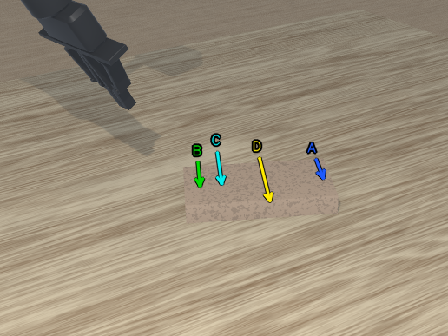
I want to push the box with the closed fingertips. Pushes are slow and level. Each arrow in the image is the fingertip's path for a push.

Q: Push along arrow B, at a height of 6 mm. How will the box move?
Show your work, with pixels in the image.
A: The push goes from (197, 162) to (200, 185).
In the image, it goes mostly down.
The center of mass is at (258, 189).
The push's line passes left of the center of mass.
Pushing down, left of the center of mass, turns it counterclockwise.
Answer: It slides, and turns counterclockwise by about 20° (seen from above).
